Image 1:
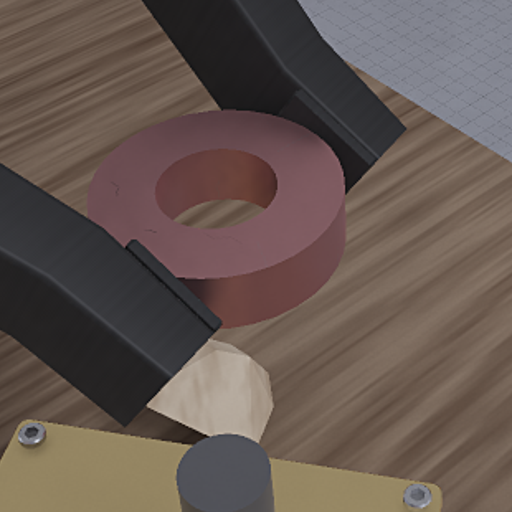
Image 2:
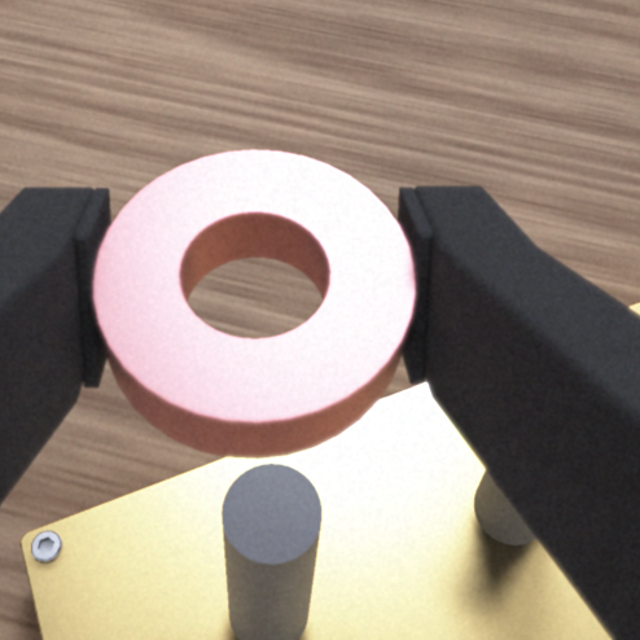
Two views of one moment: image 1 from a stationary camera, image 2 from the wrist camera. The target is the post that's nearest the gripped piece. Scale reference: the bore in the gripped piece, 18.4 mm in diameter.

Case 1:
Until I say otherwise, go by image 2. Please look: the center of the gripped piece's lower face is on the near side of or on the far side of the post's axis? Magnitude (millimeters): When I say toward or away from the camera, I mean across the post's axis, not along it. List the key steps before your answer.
Image 2: leading end at x=255, y=316, post at x=272, y=511
Image 1: leading end at x=222, y=238, post at x=223, y=472
Let g be the gap along the axis, d the offset away from image 2's camera, and s the offset to the right in image 2
s ≈ -2.9 mm
In image 2 it looks 23.6 mm out along the axis: 0.34 g + 0.94 d + 0.02 s = 23.6
In image 1 it looks 34.6 mm out along the axis: 0.6 g - 0.56 d - 0.57 s = 34.6
Solving: g = 58.6 mm, d = 4.0 mm
Answer: far side, 4.0 mm
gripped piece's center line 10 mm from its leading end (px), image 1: x=216, y=189
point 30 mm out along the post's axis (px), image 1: x=208, y=363
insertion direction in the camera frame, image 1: [0.02, 0.79, 0.62]
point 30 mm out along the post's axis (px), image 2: x=274, y=438
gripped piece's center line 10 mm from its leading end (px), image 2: x=255, y=273
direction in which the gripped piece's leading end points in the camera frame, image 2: [-0.04, 0.64, 0.77]
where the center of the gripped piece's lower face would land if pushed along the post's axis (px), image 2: x=255, y=490
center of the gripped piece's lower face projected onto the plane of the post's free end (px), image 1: x=248, y=470
